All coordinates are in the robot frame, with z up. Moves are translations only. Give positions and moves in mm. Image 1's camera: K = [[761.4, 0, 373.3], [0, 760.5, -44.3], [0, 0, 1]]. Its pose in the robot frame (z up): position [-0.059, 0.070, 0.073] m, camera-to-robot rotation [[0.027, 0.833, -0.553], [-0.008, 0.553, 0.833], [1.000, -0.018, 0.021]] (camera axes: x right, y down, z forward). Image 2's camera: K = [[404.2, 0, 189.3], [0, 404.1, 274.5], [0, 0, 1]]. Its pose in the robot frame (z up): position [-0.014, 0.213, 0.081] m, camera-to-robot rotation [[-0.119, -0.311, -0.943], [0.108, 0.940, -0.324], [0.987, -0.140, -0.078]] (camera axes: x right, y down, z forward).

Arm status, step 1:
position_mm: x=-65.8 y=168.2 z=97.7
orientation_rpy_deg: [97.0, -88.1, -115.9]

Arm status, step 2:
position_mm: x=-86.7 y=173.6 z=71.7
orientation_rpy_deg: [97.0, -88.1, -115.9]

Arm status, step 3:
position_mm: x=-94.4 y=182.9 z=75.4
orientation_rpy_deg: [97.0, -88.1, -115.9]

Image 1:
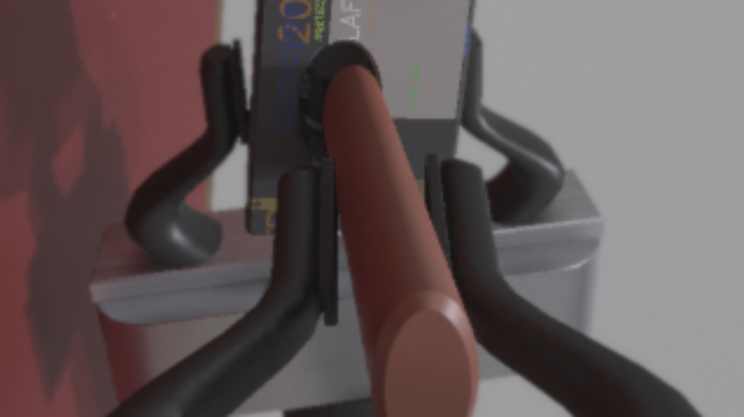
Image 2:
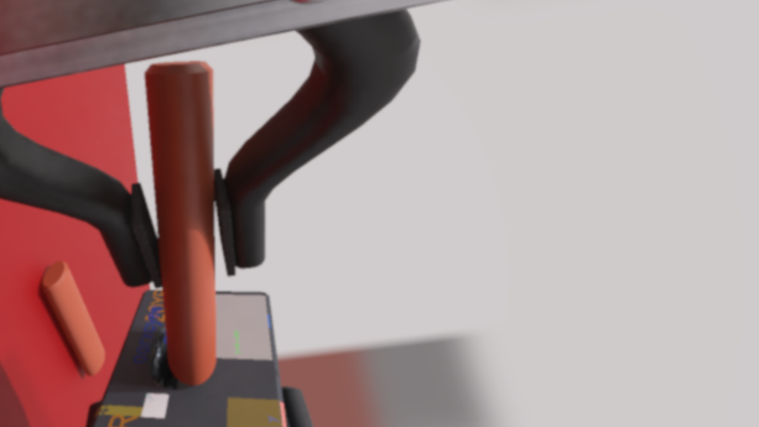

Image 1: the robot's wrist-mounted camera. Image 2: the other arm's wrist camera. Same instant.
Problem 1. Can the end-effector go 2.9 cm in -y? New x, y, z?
x=-94.4 y=153.9 z=75.4

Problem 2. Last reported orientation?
[97.0, -88.1, -115.9]
